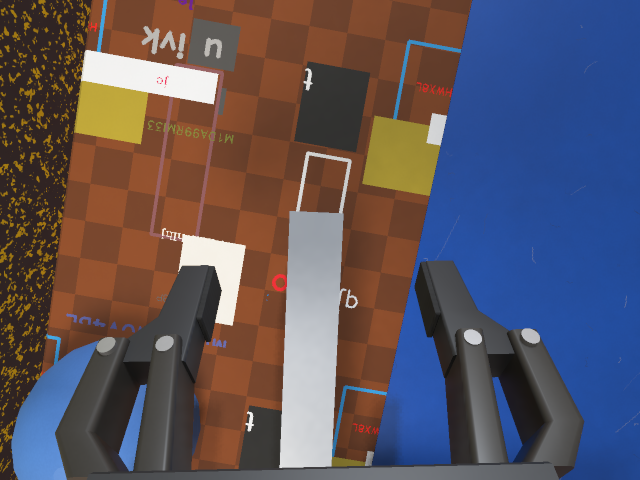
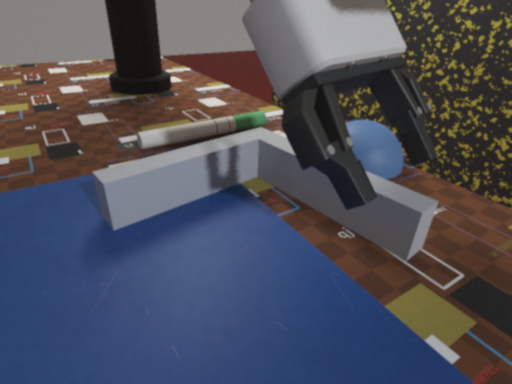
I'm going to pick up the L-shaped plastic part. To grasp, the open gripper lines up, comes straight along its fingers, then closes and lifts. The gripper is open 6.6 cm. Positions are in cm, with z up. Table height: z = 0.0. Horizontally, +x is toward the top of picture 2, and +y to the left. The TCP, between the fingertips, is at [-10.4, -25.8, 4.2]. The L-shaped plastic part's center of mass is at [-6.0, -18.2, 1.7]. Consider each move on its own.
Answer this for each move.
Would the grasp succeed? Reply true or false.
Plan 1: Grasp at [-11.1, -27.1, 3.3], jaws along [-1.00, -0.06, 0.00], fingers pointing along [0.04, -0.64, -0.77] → false
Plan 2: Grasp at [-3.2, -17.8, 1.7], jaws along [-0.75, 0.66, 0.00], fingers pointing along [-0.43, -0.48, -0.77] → false
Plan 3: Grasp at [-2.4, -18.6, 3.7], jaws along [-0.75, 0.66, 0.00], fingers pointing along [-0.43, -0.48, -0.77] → false
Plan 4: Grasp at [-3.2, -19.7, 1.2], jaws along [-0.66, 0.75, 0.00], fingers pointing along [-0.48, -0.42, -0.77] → false
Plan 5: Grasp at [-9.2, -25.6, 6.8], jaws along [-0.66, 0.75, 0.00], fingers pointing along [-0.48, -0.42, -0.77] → false
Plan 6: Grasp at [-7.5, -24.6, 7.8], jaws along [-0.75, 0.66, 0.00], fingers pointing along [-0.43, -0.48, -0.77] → false
